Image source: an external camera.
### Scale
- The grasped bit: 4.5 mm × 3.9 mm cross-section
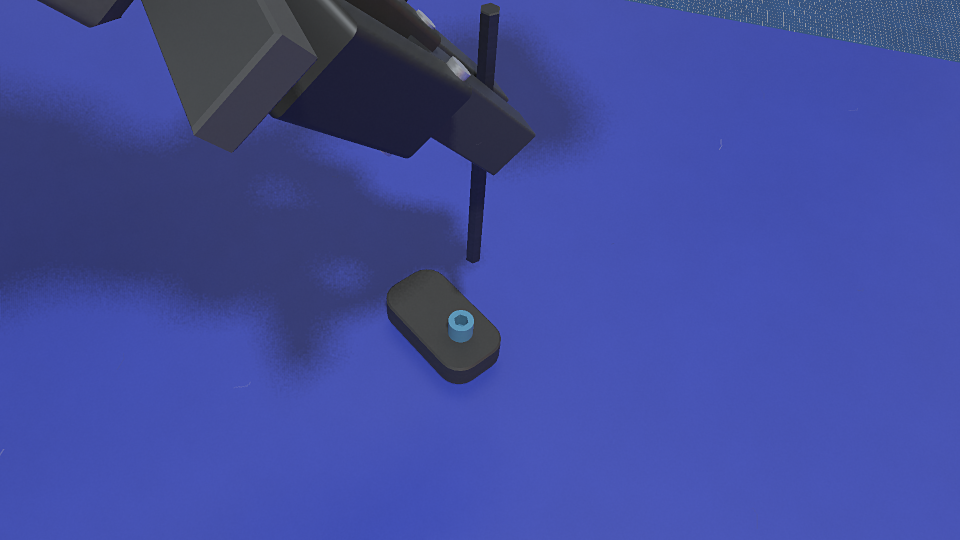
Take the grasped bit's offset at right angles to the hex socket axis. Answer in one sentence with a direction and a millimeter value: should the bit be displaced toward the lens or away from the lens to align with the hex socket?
It should be displaced 2.2 mm toward the lens.
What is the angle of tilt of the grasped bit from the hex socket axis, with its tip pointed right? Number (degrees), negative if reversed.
1
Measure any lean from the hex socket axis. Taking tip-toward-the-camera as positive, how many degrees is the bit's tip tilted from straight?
-2 degrees
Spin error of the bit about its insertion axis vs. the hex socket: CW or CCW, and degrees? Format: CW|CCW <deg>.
CW 15
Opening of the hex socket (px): (461, 320)
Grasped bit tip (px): (473, 257)
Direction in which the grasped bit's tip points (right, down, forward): [-0.05, 0.59, 0.80]
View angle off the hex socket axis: 35°
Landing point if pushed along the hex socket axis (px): (468, 315)
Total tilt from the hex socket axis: 2°
